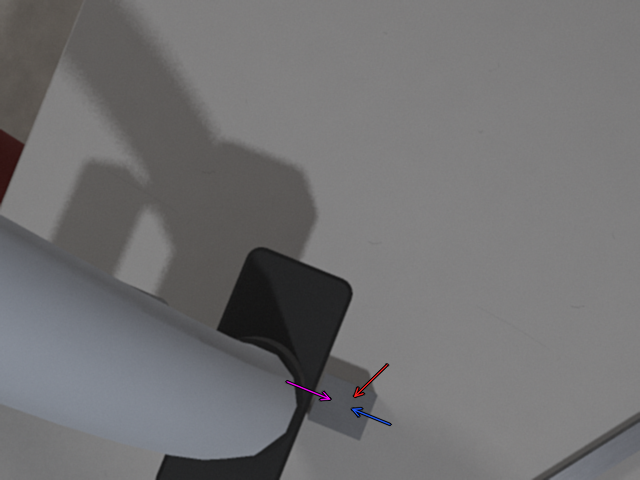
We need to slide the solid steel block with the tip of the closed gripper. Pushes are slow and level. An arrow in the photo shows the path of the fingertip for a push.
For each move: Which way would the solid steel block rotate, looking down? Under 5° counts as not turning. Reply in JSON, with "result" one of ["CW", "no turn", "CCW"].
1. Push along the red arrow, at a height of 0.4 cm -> {"result": "CW"}
